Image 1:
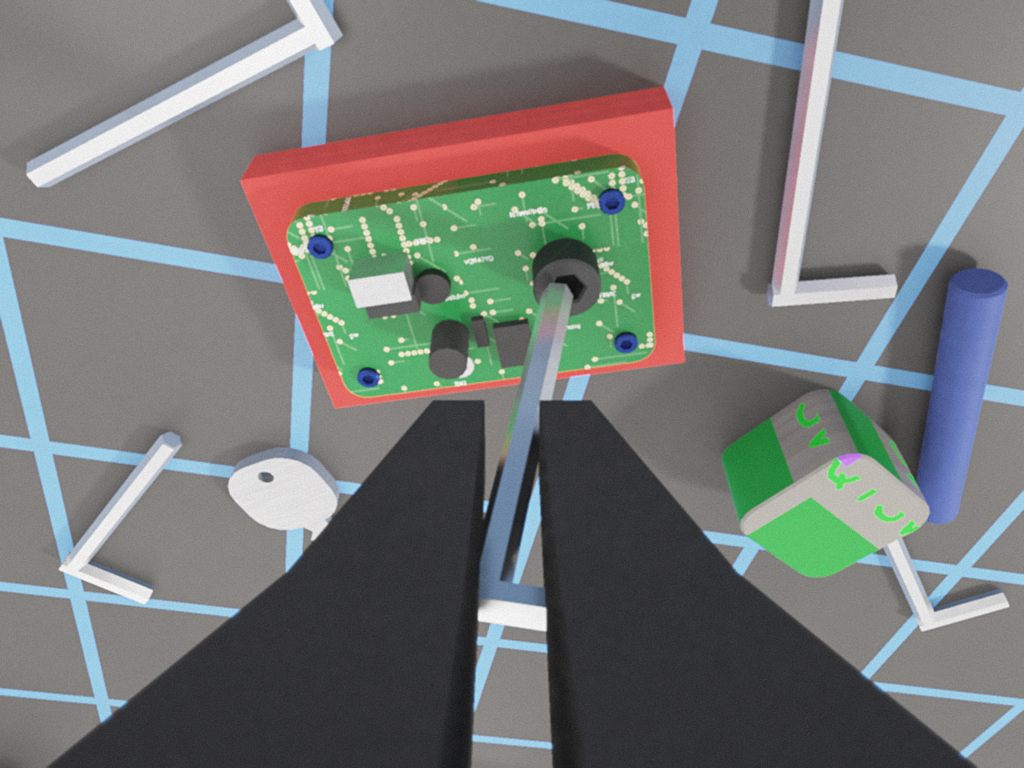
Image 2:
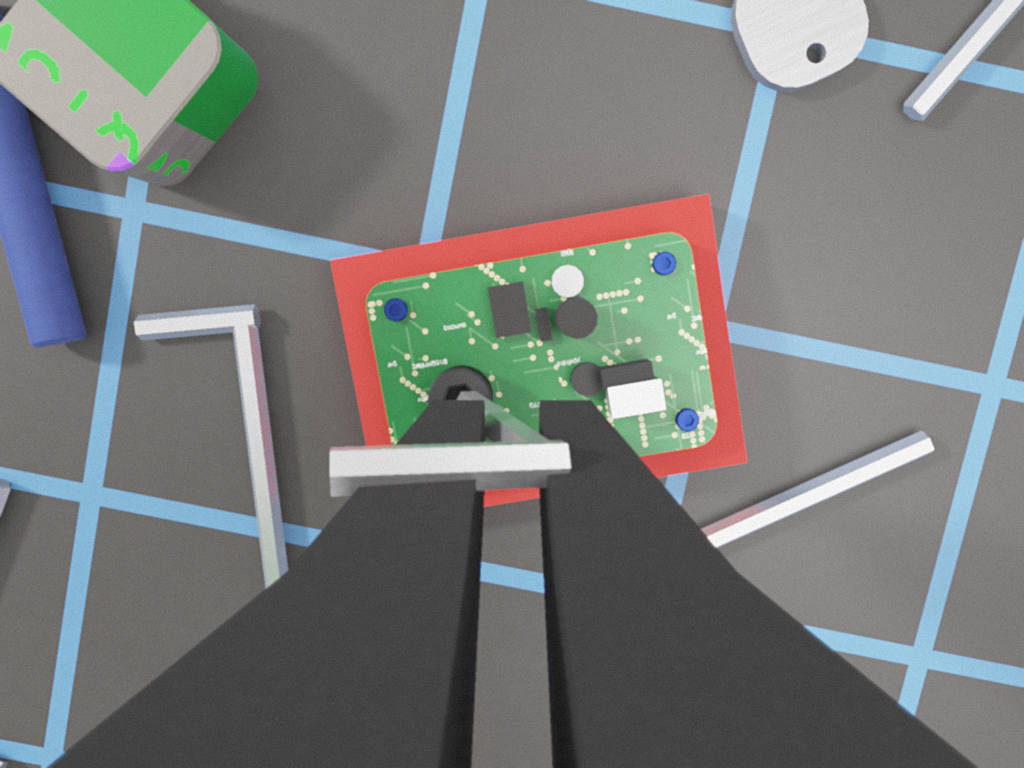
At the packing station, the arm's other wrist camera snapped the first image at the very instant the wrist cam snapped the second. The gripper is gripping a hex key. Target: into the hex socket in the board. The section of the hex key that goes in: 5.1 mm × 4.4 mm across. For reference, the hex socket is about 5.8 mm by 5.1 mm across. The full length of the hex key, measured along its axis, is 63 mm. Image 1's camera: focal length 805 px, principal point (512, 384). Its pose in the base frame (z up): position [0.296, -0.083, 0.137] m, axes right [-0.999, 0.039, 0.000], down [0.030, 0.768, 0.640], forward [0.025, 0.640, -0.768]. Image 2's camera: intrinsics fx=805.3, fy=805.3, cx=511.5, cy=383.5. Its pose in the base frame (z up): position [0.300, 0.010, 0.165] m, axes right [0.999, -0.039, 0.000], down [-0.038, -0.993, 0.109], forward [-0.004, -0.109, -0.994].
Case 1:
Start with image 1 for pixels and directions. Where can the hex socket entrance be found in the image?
(567, 289)
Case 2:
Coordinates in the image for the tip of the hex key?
(557, 293)
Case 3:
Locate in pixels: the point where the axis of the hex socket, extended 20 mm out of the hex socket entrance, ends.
(574, 363)
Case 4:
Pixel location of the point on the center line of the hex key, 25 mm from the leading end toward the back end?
(534, 392)
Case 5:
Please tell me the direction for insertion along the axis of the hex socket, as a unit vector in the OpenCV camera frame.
[0.00, -0.64, 0.77]
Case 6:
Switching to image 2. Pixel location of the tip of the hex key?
(468, 403)
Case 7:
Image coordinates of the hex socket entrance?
(459, 400)
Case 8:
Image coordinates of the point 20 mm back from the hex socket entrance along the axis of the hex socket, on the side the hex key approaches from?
(451, 417)
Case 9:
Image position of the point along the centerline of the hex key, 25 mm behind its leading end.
(489, 421)
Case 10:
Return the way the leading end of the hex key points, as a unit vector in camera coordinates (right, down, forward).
[-0.18, -0.08, 0.98]
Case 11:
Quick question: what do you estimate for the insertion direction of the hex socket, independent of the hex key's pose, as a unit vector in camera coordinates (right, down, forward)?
[0.00, -0.11, 0.99]
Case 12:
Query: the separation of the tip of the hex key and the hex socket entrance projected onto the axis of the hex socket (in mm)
1.6
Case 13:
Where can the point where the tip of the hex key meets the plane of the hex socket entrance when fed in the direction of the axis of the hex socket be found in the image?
(469, 402)
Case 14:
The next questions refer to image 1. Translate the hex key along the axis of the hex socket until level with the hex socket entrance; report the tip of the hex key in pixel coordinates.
(557, 288)
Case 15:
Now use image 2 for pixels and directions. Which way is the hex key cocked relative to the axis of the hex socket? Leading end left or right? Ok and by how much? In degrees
10° left
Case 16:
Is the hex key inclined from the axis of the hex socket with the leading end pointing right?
no
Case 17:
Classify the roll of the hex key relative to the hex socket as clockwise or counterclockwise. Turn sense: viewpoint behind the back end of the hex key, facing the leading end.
clockwise
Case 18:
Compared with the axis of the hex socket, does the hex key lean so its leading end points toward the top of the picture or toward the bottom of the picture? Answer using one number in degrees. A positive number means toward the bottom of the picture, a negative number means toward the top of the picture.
2
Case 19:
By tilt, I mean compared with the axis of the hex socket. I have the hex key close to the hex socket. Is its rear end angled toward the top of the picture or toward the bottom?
Top
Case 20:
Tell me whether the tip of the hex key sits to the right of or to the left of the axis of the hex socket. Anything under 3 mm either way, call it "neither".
neither
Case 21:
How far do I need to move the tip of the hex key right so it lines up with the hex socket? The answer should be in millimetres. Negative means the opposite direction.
-1.7
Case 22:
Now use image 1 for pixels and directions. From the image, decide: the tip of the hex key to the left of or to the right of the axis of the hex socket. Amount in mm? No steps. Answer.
1.6 mm left
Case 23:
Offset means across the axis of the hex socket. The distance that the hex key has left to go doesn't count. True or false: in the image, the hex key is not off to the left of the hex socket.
False
